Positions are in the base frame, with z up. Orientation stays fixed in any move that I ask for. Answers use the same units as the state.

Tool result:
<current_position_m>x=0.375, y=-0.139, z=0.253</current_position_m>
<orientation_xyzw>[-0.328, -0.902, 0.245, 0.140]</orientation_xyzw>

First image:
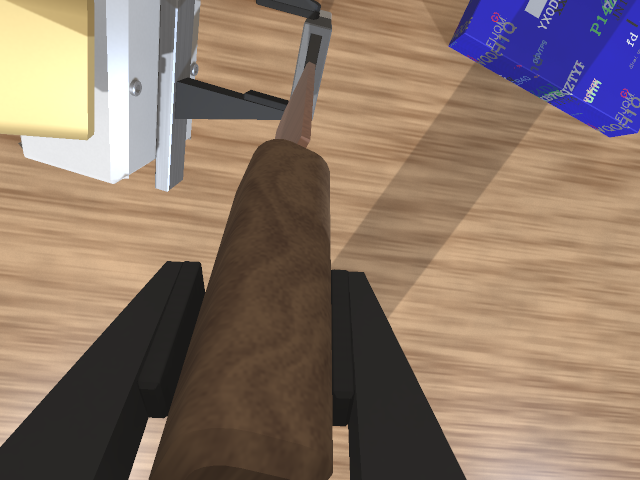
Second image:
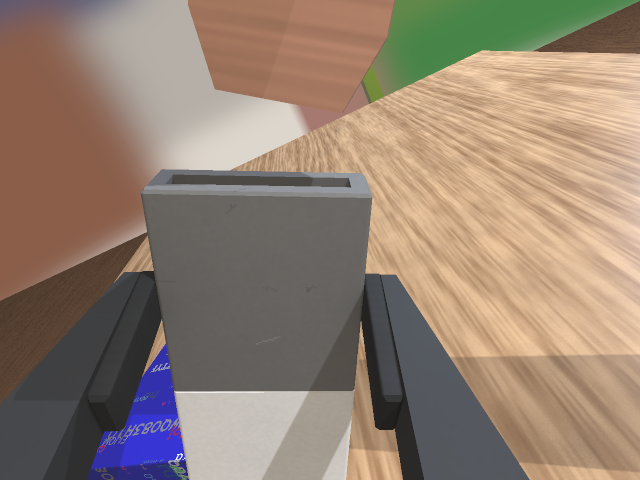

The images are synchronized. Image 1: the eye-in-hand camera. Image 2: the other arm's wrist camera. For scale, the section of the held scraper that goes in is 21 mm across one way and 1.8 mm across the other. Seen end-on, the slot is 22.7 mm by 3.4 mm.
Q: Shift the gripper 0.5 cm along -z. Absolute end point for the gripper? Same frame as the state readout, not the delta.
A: x=0.375, y=-0.139, z=0.248
